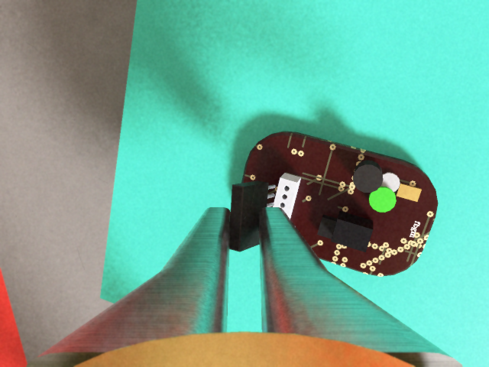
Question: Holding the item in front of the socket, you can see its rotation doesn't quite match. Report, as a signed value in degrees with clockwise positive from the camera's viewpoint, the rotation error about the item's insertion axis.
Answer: -12 degrees

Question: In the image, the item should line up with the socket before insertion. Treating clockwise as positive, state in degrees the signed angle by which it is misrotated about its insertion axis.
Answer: -12°

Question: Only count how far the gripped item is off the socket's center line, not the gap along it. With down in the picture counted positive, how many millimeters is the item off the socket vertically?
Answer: -0.7 mm

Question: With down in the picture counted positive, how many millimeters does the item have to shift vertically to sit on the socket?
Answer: 0.7 mm

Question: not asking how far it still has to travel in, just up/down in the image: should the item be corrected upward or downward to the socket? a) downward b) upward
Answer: a

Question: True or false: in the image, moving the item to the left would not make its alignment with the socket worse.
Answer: False

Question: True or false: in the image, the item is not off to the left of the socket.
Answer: False

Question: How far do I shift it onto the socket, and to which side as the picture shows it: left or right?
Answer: 2.1 mm to the right

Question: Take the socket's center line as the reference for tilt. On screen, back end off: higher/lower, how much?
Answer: Higher, 7°

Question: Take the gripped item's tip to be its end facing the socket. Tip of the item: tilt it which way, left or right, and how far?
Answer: 17° to the left

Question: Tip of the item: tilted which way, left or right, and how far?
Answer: 17° to the right

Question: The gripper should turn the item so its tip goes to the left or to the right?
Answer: So the tip goes to the left.
